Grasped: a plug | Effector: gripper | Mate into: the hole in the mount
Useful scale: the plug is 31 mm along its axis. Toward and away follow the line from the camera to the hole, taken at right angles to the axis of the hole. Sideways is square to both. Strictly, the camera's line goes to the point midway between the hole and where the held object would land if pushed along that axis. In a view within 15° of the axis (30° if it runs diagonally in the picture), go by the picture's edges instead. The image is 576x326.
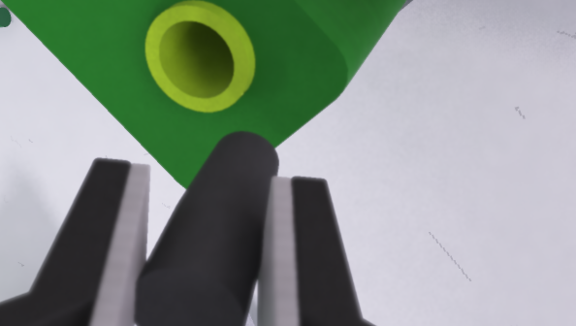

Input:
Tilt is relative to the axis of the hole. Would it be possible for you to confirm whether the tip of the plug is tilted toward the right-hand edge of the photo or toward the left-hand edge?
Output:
It is tilted toward the left-hand edge.

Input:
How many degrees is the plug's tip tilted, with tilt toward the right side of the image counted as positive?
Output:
-9.5°

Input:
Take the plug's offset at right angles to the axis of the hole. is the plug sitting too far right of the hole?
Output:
yes

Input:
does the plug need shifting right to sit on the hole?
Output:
no

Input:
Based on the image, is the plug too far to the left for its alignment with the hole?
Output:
No
